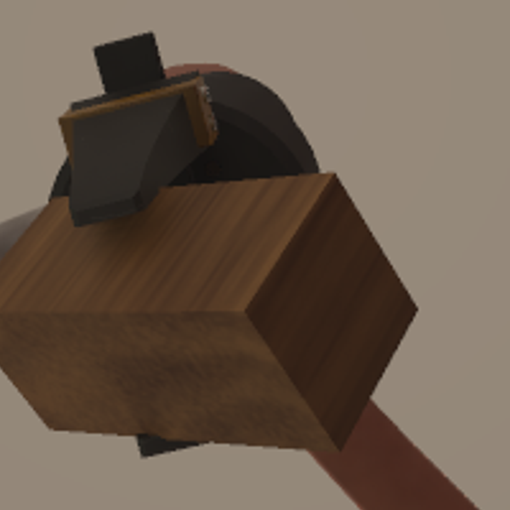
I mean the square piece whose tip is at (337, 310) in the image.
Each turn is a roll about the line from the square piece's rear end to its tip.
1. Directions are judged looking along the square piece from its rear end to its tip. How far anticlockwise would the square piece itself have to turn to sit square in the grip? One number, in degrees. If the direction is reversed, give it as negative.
+23
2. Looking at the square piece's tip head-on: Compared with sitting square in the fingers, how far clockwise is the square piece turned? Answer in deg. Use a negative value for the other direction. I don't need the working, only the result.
-23
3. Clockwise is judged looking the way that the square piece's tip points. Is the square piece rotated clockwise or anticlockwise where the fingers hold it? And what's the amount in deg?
23 degrees clockwise
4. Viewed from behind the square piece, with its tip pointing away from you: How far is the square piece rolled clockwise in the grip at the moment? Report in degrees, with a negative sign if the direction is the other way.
+23
